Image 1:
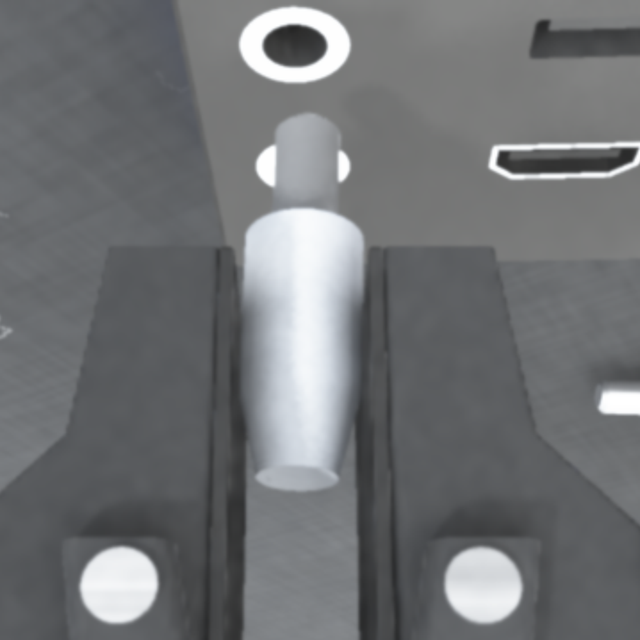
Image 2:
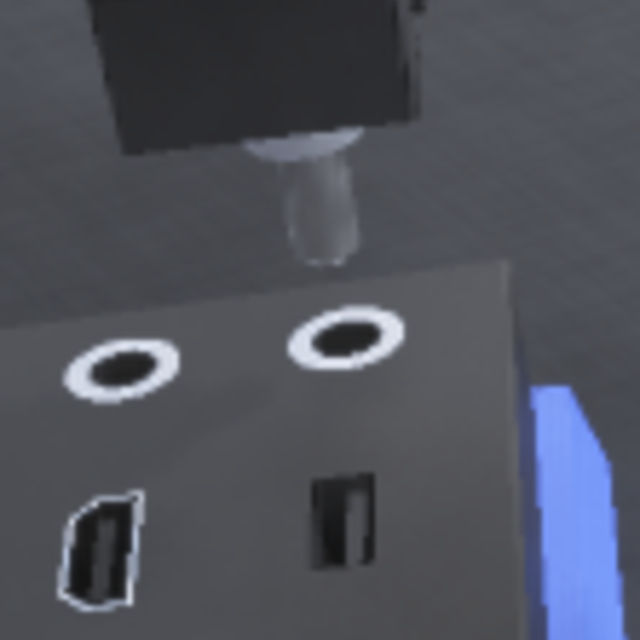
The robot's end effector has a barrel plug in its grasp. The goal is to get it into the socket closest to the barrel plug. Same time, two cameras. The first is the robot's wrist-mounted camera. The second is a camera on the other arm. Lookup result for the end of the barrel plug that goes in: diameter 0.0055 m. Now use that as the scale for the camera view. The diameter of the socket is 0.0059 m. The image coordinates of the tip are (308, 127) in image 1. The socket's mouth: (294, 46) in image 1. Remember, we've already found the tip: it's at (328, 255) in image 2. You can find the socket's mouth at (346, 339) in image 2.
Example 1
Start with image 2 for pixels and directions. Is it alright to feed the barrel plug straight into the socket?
Not yet. Move the barrel plug 1.1 mm farther from the camera. Then push it straight in.
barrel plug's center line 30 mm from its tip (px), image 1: (297, 461)
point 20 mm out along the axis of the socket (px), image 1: (294, 246)
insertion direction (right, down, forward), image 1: [0.00, -0.94, 0.35]
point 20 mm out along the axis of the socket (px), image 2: (304, 122)
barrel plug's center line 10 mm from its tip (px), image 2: (307, 144)
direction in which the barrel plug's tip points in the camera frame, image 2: [0.18, 0.91, 0.38]
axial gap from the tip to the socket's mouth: 8.5 mm
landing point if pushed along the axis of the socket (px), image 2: (346, 346)
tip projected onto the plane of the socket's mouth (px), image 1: (307, 46)
